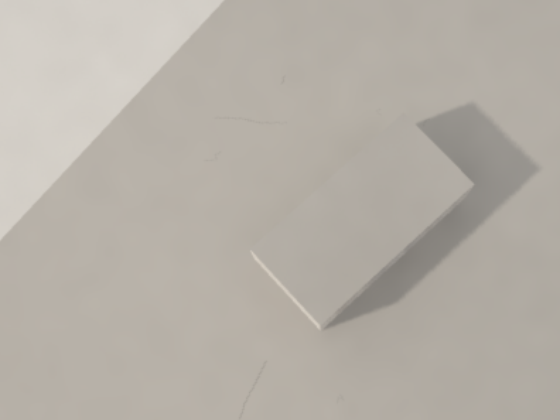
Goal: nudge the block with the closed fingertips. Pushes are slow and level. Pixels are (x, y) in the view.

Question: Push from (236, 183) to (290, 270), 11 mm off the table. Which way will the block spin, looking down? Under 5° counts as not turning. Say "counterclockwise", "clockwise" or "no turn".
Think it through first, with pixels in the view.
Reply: In the view, it goes mostly down.
The center of mass is at (361, 222).
The push's line passes left of the center of mass.
Pushing down, left of the center of mass, turns it counterclockwise.
Answer: counterclockwise
